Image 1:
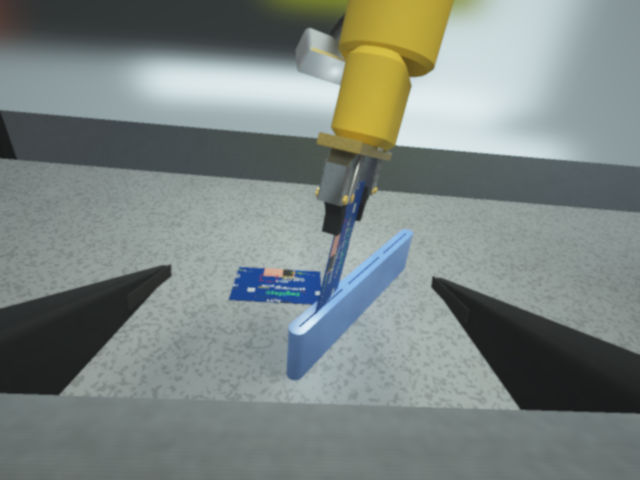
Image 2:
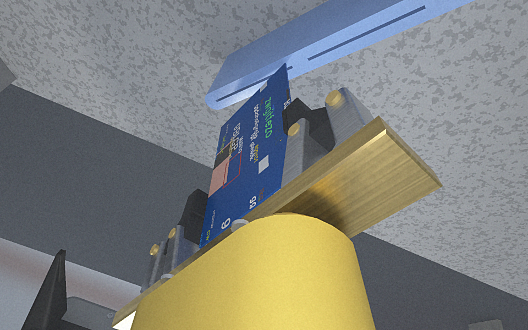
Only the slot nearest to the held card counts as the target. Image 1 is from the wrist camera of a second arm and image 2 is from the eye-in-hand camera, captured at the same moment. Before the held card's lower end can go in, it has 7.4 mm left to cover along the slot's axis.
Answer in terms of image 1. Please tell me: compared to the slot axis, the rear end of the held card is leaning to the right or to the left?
Right

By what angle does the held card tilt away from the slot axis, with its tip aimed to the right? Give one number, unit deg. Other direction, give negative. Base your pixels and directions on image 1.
-7

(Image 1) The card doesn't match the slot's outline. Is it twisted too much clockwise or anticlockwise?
anticlockwise

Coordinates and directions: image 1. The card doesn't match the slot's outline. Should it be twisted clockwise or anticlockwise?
clockwise

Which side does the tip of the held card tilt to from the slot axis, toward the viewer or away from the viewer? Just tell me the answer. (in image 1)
Toward

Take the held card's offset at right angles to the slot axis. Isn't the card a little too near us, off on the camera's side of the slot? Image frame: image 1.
Yes

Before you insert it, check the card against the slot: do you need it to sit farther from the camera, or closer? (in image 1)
Farther
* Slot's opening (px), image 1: (322, 306)
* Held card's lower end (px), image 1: (327, 300)
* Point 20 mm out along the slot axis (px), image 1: (325, 284)
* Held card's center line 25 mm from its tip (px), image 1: (335, 268)
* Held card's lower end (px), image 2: (251, 97)
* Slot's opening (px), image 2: (251, 85)
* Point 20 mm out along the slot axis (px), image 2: (241, 107)
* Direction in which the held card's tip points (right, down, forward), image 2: [0.00, -0.64, 0.76]
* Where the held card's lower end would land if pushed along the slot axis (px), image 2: (254, 89)
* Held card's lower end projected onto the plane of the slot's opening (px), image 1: (326, 308)

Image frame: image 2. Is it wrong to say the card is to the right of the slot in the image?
No

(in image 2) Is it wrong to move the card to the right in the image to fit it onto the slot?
Yes
